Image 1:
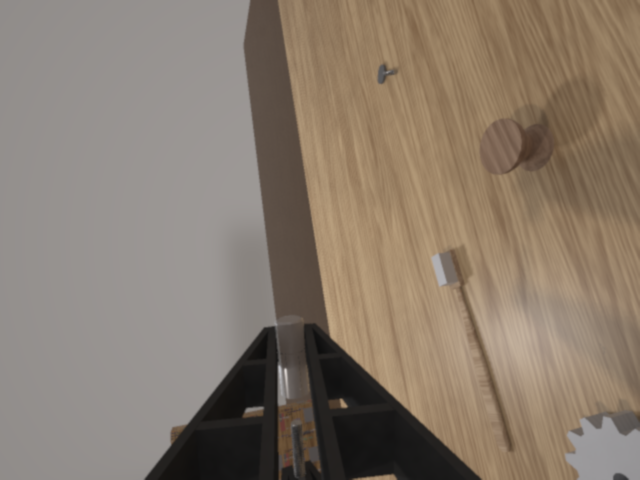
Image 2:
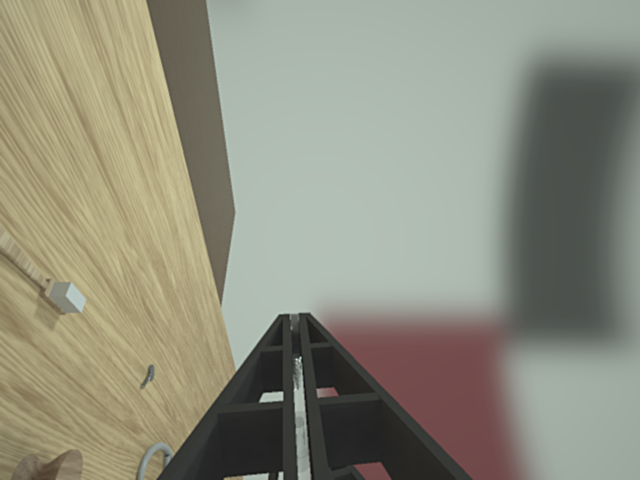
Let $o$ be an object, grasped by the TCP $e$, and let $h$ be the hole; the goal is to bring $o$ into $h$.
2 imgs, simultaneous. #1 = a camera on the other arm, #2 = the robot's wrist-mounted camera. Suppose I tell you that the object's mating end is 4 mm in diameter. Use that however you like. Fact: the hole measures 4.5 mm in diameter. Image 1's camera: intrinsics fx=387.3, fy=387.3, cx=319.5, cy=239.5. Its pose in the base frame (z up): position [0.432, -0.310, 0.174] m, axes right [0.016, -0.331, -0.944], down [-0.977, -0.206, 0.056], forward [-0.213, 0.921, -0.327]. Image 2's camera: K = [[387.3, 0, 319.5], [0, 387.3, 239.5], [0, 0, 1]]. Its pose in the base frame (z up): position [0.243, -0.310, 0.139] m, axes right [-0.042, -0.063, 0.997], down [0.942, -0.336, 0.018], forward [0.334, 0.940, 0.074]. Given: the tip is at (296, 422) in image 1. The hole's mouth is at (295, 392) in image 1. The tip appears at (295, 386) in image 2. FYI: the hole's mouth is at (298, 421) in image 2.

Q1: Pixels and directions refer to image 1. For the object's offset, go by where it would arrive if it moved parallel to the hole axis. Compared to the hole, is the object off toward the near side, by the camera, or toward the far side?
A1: Toward the far side, 5.1 mm.
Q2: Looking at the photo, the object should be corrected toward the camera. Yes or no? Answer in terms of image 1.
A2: Yes
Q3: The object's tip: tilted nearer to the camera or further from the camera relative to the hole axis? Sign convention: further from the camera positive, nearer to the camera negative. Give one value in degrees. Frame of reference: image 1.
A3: 0
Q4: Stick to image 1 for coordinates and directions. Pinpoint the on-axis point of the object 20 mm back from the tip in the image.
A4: (300, 477)
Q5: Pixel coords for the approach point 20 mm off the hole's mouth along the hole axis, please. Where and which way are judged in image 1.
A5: (300, 449)
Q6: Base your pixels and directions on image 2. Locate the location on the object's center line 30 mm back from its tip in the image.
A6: (295, 322)
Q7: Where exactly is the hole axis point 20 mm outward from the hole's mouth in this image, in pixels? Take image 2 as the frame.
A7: (297, 384)
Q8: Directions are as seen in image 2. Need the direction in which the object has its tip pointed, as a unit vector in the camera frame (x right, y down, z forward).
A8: [-0.03, 0.87, 0.49]
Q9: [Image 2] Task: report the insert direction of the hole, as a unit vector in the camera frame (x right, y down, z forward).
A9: [-0.01, 0.87, 0.49]
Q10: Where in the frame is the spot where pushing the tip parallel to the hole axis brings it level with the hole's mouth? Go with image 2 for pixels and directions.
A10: (296, 410)
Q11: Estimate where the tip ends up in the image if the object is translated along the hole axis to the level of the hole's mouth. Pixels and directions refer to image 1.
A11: (293, 385)
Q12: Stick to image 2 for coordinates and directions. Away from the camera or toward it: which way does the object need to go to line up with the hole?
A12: toward
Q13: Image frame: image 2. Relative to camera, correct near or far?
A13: Near
